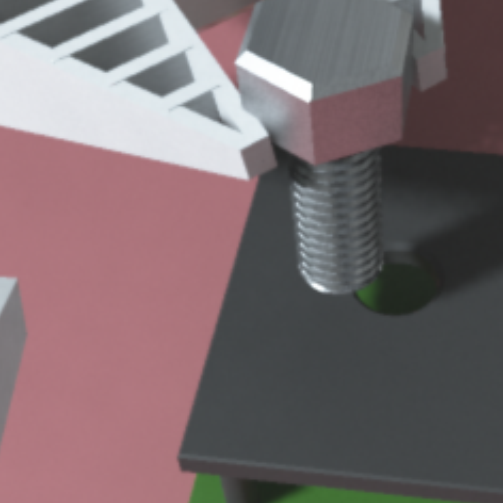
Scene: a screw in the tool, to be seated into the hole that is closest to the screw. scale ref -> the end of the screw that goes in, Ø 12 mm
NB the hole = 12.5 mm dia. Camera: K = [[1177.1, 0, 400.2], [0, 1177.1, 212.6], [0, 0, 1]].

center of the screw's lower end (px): [341, 263]
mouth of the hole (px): [396, 277]
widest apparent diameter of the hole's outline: 84 px
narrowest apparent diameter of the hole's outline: 65 px
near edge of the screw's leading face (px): [341, 295]
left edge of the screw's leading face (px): [299, 265]
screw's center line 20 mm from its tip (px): [334, 161]
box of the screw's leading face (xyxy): [299, 232, 382, 295]
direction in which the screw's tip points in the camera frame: [0.01, 0.68, 0.74]
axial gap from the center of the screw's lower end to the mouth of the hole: 9.7 mm
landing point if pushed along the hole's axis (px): [343, 306]
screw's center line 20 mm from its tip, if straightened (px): [334, 161]
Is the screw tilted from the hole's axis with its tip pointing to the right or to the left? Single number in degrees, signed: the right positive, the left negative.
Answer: 0
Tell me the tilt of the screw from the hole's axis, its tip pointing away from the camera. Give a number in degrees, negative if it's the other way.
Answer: 0
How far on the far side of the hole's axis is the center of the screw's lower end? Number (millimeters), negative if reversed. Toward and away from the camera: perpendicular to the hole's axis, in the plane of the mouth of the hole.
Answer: -5.0
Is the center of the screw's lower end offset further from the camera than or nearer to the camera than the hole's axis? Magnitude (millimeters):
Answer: 5.0 mm nearer
